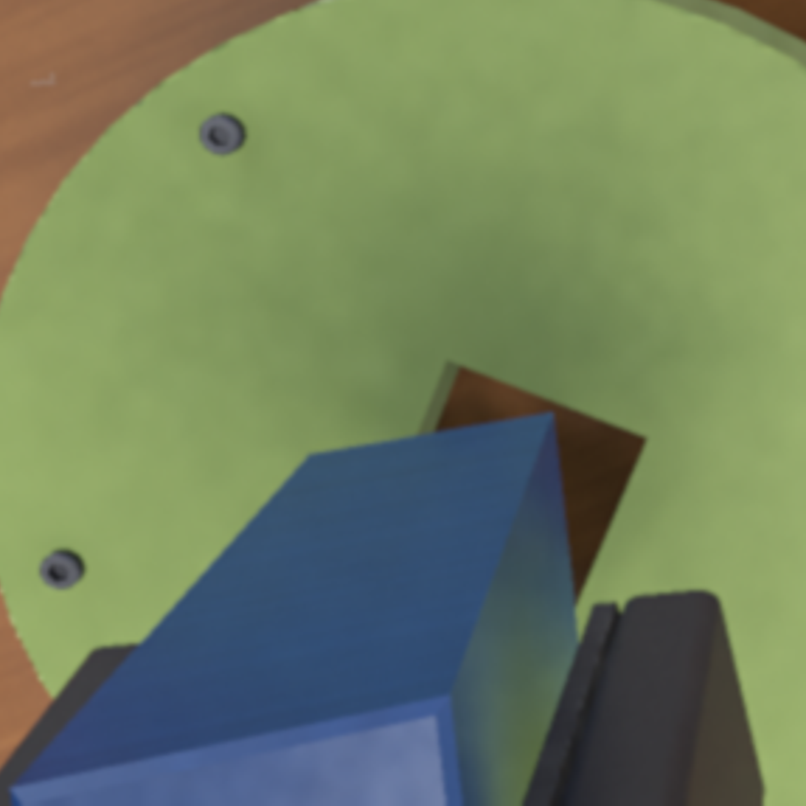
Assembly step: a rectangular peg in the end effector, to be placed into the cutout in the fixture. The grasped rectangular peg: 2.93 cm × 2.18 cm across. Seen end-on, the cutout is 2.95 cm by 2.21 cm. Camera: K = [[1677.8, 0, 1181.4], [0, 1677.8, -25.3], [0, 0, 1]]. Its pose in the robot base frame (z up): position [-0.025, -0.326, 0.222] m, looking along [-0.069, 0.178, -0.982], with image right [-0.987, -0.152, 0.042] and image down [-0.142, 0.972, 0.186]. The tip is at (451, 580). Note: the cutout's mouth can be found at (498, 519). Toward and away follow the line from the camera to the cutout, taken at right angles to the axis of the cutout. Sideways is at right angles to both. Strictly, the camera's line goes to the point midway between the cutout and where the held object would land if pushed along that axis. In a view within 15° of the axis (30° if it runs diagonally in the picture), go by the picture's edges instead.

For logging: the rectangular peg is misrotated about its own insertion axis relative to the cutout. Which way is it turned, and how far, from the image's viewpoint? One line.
counterclockwise 29 degrees
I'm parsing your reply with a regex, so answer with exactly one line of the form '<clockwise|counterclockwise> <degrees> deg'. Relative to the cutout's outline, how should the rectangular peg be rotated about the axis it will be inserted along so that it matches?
clockwise 29 deg
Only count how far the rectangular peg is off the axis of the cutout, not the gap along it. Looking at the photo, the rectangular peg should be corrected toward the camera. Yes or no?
No
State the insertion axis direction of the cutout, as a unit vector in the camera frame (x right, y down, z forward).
[-0.04, -0.19, 0.98]
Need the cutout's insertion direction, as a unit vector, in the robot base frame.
[0.00, 0.00, -1.00]
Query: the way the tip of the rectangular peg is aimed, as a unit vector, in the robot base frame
[0.20, 0.24, -0.95]
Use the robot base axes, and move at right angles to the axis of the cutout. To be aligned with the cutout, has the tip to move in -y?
no
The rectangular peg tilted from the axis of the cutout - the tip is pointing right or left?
left
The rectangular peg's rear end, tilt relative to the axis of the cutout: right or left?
right
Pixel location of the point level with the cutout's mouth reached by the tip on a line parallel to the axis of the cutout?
(504, 506)
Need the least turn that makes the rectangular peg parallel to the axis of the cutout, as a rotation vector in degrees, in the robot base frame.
[-14, 12, 0]
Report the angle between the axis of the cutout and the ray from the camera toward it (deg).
34 degrees
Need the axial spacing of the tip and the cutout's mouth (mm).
14.4 mm
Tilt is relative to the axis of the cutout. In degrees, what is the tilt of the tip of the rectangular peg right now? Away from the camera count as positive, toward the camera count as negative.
+18°
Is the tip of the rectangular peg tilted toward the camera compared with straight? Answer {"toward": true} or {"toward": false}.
{"toward": false}
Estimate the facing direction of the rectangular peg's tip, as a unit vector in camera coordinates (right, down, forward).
[-0.28, 0.03, 0.96]
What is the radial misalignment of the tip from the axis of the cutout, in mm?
1.6 mm
